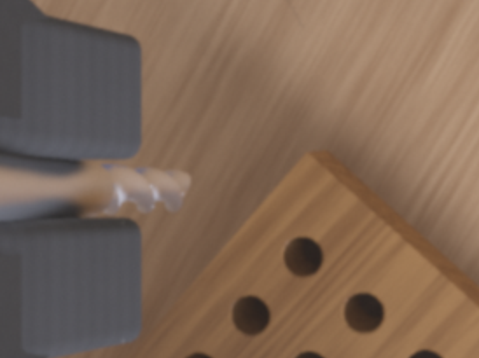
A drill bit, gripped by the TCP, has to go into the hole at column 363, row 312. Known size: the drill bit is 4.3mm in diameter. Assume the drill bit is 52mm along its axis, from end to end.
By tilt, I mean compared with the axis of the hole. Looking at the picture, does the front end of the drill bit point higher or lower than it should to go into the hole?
lower
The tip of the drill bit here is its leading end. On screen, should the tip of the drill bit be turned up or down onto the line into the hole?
up
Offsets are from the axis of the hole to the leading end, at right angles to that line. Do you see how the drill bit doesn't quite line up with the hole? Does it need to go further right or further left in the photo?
It needs to go further right.
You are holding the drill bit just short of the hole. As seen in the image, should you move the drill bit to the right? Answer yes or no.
Yes
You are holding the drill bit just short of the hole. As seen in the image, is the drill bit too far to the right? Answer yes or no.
No
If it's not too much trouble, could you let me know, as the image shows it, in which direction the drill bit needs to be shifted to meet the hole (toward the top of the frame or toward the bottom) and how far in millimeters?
Toward the bottom of the frame, 18 mm
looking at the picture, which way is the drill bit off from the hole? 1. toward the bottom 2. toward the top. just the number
2
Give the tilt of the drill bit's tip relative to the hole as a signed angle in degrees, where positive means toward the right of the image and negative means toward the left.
-4°
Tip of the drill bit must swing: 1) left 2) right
2
